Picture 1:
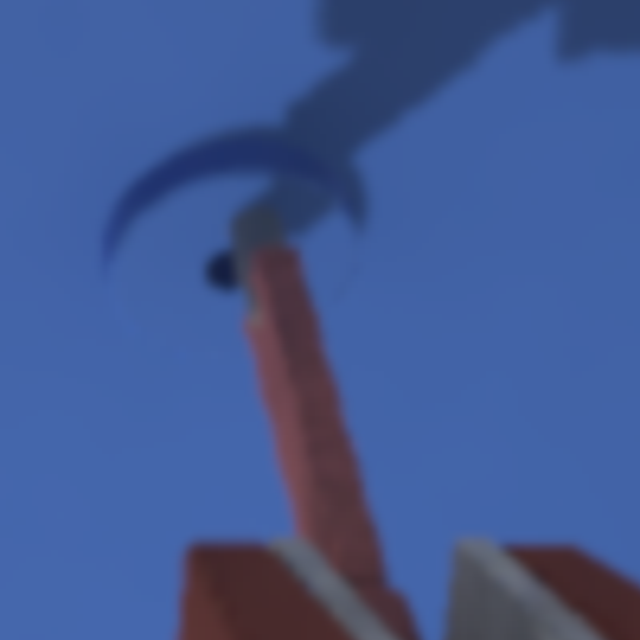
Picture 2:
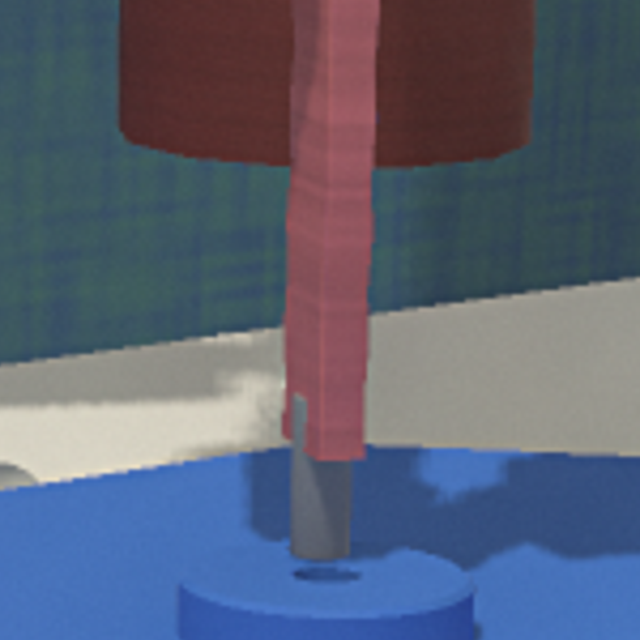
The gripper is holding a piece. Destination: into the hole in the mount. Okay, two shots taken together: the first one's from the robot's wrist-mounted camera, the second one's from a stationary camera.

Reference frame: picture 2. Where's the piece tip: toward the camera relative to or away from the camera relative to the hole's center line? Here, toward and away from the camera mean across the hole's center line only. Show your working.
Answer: Picture 2: tip at (319, 553), hole at (326, 573)
Picture 1: tip at (254, 224), hole at (234, 269)
Let g be the gap along the axis, d the offset away from picture 2's camera, and s the offset to the right in picture 2
s ≈ -0.5 mm
In picture 2 it looks 1.2 mm out along the axis: 0.97 g + 0.24 d = 1.2
In picture 1 it looks -2.6 mm out along the axis: 0.69 g - 0.6 d + 0.41 s = -2.6
Solving: g = 0.2 mm, d = 4.2 mm
So: Away

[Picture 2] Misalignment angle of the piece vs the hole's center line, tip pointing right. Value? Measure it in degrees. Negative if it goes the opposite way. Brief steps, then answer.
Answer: Tip at (319, 553)
30 mm back along its center line: (334, 35)
If it were straight, that would be at (334, 35)
The difference has a component of 0.0 px right
At about 17.76 px/mm, that's 0.0 / 17.76 = 0.0 mm
Its rear end leans asin(0.0 / 30) = 0° that way
So: 0
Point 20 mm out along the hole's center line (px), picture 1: (287, 479)
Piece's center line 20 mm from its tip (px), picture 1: (310, 434)
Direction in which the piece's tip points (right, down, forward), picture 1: [-0.03, -0.73, 0.68]
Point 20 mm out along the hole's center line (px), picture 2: (337, 227)
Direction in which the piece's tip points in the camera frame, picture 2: [-0.03, 0.96, 0.29]
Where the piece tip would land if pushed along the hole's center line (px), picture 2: (319, 556)
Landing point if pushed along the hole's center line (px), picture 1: (254, 223)
